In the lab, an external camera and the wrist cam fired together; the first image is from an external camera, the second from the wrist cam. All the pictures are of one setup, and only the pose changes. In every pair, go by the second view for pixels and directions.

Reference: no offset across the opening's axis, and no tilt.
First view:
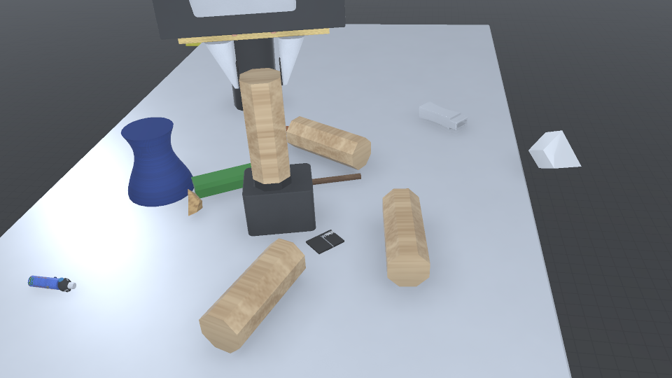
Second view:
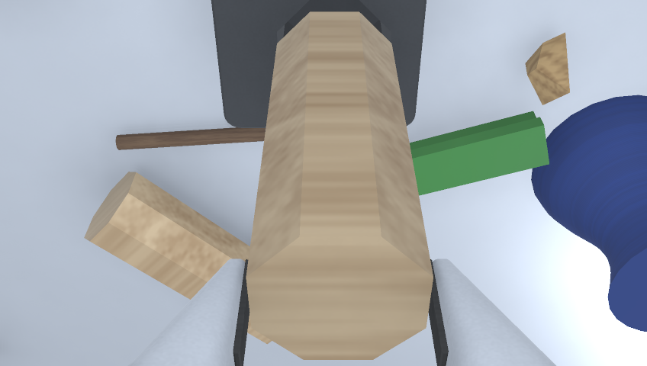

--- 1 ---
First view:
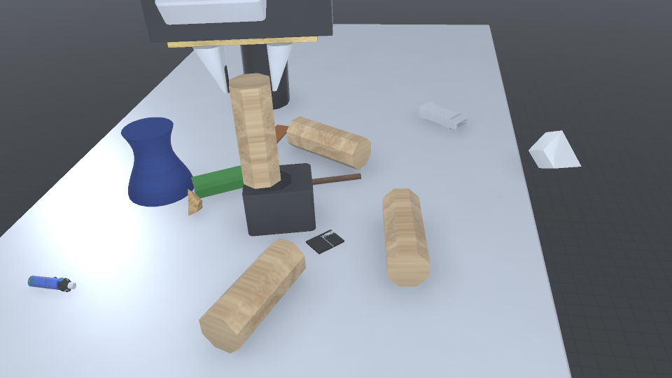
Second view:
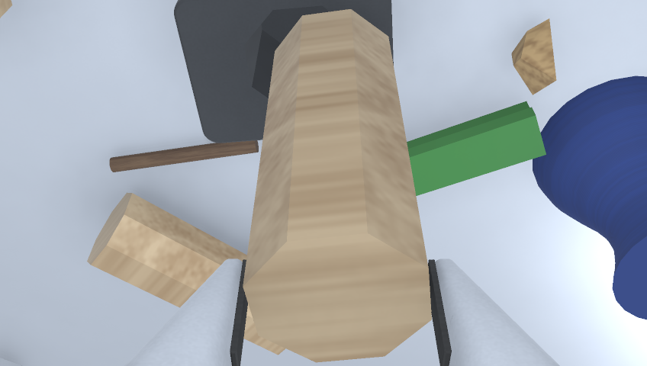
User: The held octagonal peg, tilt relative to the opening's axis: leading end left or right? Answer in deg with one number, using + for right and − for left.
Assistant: 0
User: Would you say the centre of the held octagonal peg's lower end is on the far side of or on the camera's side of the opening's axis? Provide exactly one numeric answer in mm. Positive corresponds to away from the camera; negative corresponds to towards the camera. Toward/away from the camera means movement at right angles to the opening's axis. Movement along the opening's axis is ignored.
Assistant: -1.0
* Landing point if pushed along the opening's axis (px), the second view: [334, 59]
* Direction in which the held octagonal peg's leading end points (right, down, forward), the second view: [0.00, -0.61, 0.79]
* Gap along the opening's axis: 3.9 mm

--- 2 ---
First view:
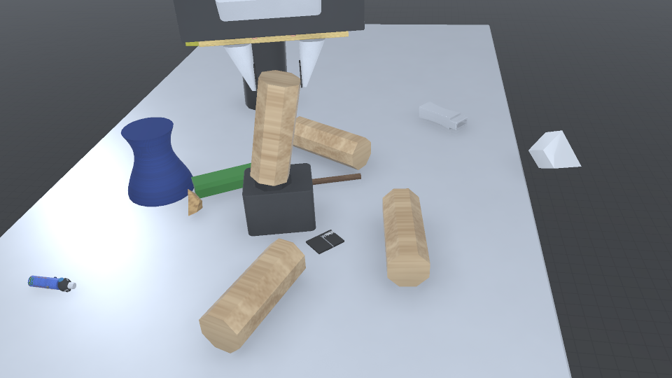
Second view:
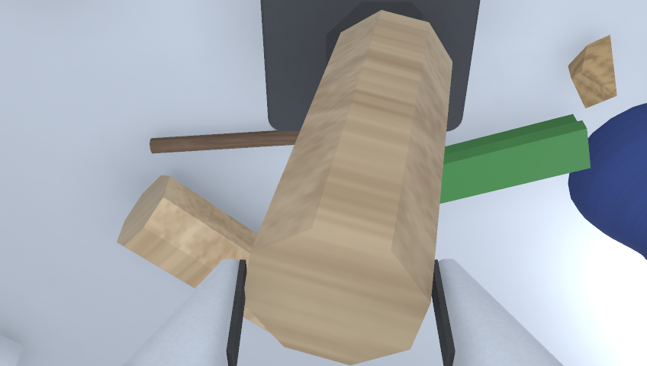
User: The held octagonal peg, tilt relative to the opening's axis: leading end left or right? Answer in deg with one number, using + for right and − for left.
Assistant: 11
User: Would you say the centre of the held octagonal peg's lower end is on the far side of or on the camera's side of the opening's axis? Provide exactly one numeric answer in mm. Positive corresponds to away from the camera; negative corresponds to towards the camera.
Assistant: 1.5
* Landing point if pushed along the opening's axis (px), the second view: [389, 59]
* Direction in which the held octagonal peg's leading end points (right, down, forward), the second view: [0.19, -0.60, 0.78]
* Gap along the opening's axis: 6.1 mm

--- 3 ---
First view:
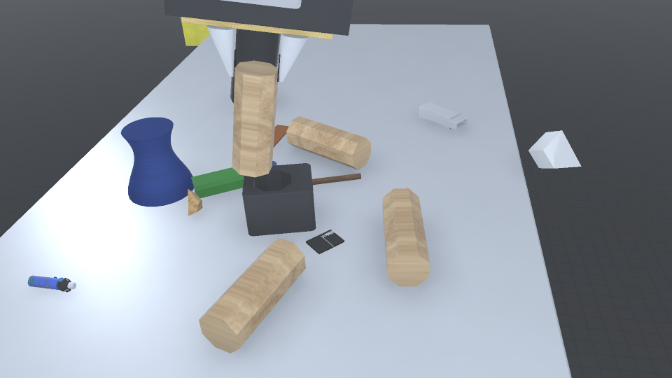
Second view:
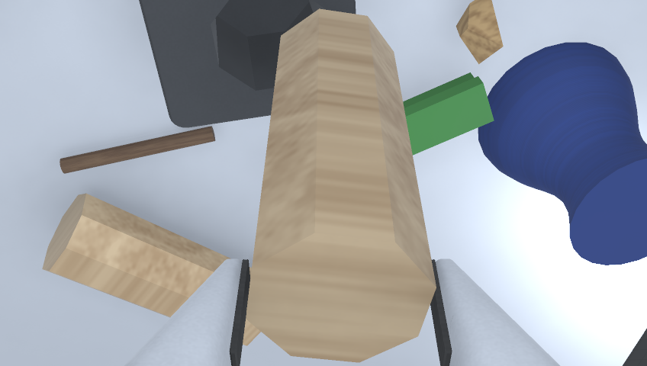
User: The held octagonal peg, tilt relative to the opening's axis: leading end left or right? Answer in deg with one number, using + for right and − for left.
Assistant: 9
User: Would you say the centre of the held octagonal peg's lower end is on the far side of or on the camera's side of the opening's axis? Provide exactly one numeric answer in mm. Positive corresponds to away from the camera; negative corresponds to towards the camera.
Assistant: 9.2
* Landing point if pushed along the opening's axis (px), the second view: [326, 46]
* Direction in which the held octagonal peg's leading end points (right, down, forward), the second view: [0.00, -0.61, 0.79]
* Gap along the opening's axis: 14.9 mm
